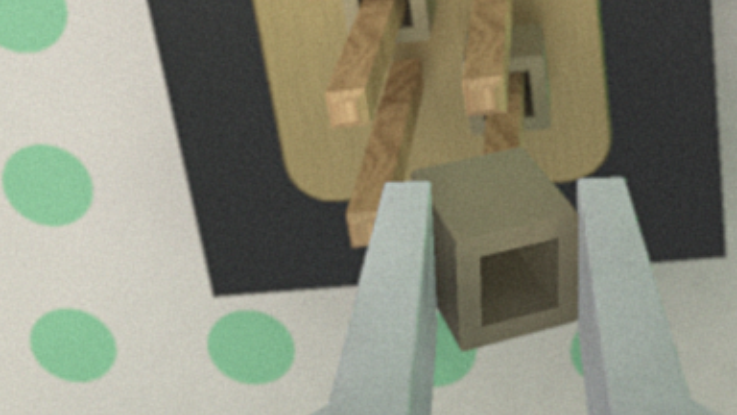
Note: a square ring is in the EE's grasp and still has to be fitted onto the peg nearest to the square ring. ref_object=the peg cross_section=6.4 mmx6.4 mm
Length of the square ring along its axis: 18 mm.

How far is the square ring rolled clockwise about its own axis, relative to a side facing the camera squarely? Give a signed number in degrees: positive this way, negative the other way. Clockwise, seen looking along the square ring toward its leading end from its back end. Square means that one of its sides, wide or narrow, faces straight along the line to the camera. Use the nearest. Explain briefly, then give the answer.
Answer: Across its leading end, its midline runs from (412,222) to (524,196)
Square to the camera, that would run from (420,244) to (517,174)
So it's rolled about 27° clockwise
So: 27
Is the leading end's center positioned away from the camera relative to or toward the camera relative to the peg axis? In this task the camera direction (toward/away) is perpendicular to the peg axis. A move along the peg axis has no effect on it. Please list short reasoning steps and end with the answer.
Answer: Leading end at (469,209), peg at (484,100)
Gap along the axis ≈ 25.6 mm
Pushed straight on, it lands at (477,127)
Its miss has a component of 28.0 px away from the camera
Scale that way ≈ 5.68 px/mm
Offset = 28.0 / 5.68 = 4.9 mm
So: Away
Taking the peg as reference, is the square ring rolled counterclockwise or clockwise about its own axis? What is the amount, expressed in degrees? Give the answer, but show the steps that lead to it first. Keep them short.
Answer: Across its leading end, its midline runs from (412,222) to (524,196)
Matched to the peg, that would run from (413,226) to (524,192)
So it's rolled about 5° clockwise
So: 5 degrees clockwise
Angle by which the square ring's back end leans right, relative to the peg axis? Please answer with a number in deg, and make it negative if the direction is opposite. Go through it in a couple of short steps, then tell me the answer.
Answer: Leading end at (469,209)
10 mm back along its center line: (495,247)
If it were straight, that would be at (465,248)
The difference has a component of 30.1 px right
At about 7.58 px/mm, that's 30.1 / 7.58 = 4.0 mm
Its back end leans asin(4.0 / 10) = 24° that way, so its leading end points left
So: 24
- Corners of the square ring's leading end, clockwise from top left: (410,169), (523,145), (524,246), (415,273)
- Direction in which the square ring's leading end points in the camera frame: [-0.35, -0.33, 0.87]
